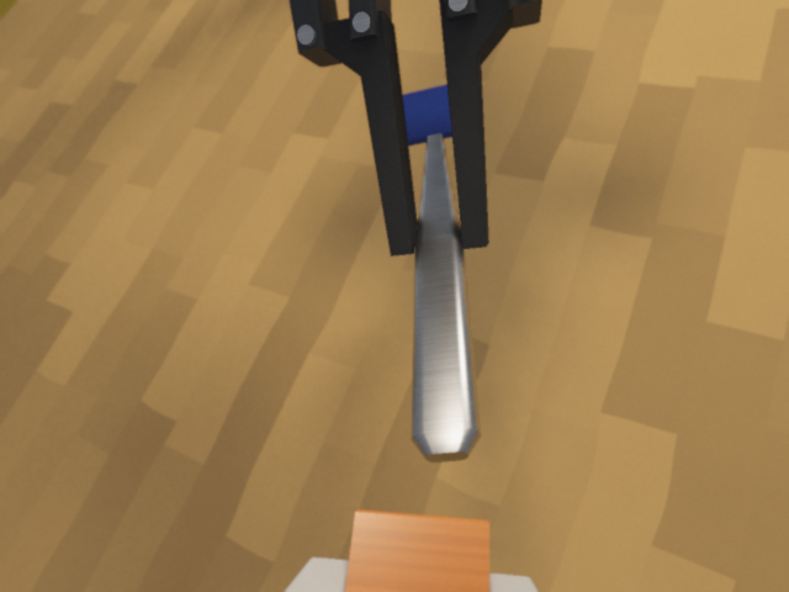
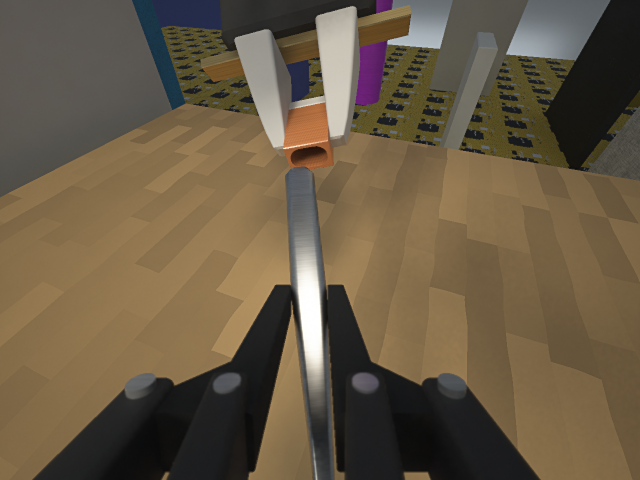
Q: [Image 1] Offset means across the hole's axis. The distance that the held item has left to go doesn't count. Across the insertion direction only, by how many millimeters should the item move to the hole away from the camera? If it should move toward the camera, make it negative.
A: +2.3 mm
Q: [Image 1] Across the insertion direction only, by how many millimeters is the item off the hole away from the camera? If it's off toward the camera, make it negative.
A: -2.3 mm
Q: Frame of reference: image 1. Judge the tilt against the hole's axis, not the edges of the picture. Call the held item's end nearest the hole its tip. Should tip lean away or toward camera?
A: away
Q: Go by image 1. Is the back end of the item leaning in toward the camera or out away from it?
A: away
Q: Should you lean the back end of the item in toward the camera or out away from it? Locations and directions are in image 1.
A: toward
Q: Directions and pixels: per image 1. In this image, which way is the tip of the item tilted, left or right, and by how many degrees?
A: Right, 4.1 degrees
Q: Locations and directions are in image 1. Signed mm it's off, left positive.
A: -3.9 mm
